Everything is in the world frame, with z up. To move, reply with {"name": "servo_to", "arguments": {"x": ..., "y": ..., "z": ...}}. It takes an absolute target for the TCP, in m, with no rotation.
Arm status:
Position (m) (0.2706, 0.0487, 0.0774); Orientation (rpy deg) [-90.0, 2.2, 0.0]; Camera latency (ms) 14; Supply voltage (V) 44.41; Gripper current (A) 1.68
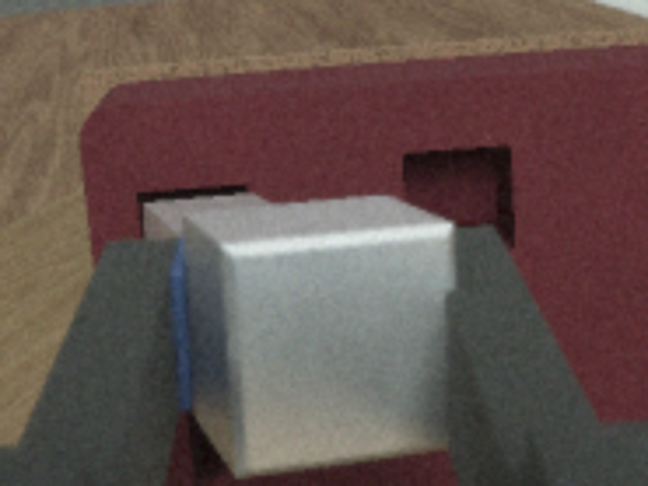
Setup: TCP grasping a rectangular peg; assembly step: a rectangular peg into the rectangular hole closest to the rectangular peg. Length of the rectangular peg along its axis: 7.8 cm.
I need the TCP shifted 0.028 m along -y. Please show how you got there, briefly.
Now at (0.2706, 0.0487, 0.0774)
Move by (0.0000, -0.0280, 0.0000)
x: 0.2706 + 0.0000 = 0.2706
y: 0.0487 - 0.0280 = 0.0207
z: 0.0774 + 0.0000 = 0.0774
Answer: {"name": "servo_to", "arguments": {"x": 0.2706, "y": 0.0207, "z": 0.0774}}
